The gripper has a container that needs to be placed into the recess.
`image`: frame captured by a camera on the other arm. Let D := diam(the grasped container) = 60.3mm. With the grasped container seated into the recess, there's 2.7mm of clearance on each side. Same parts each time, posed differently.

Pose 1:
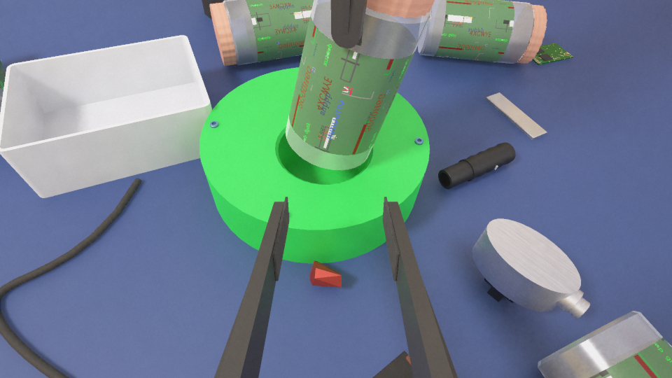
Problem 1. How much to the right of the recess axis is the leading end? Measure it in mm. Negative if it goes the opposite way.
2.3
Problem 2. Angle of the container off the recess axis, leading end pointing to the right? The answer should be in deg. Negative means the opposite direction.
-12
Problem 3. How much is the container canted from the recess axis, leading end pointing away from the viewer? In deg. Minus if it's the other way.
-4

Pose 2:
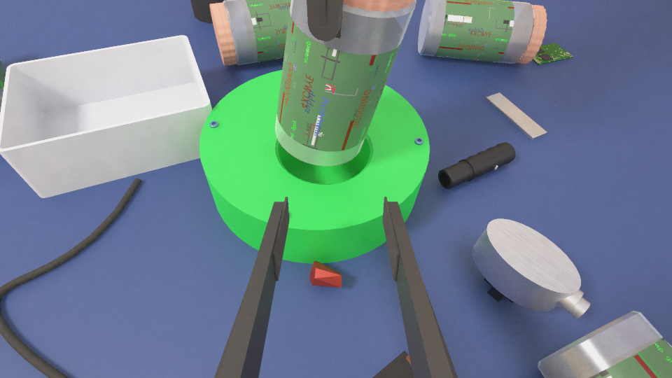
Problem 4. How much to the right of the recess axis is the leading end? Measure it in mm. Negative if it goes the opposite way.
-3.9
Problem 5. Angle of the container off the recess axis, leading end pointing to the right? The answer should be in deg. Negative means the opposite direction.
-10
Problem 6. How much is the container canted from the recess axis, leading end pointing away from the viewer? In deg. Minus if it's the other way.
0

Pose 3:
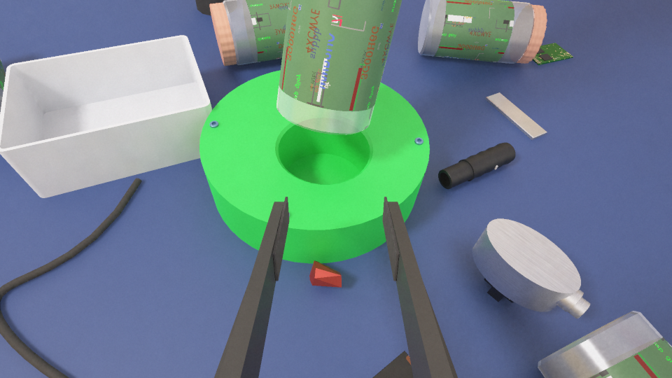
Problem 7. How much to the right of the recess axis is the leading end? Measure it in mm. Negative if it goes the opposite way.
-1.4
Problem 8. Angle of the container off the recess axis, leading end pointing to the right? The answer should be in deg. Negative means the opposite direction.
-9
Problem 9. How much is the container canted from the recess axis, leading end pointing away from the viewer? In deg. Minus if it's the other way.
-20

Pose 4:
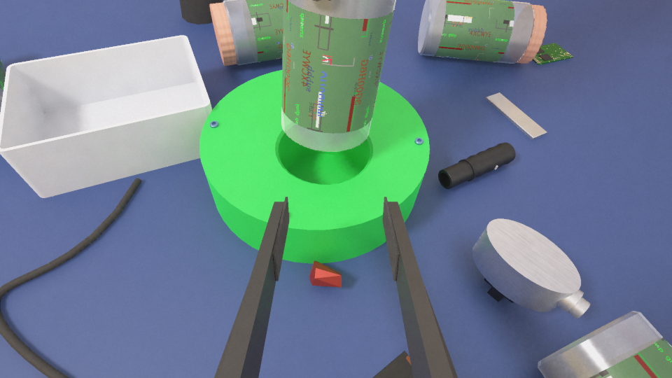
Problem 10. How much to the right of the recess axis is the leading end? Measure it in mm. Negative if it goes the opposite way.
0.3
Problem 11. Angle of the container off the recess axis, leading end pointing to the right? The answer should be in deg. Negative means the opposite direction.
-4
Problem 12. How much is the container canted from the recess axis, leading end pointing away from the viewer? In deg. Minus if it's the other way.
-9

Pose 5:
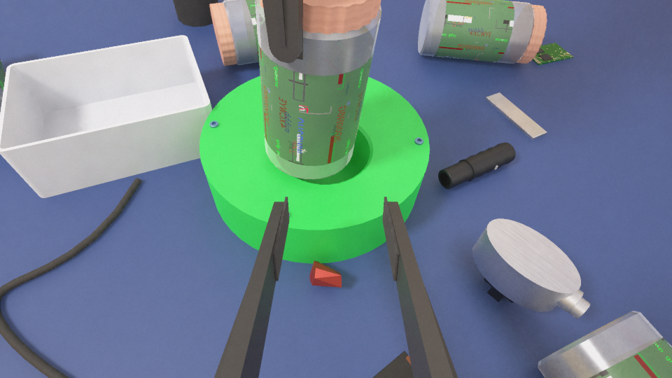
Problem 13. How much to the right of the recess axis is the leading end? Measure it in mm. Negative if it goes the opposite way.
-10.5
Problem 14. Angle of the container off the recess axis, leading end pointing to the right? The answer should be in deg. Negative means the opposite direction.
-3
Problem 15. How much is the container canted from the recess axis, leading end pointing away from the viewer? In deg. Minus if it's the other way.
2

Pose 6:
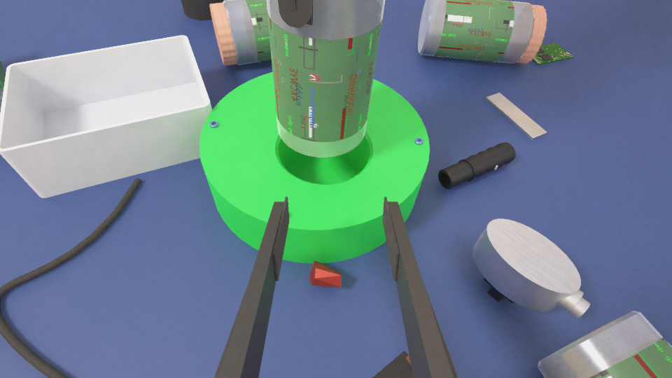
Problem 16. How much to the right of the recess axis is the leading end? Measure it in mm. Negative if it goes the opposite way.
-2.3
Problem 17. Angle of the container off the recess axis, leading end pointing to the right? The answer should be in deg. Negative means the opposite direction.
0
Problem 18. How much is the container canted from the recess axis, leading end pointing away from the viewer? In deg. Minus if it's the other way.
-1
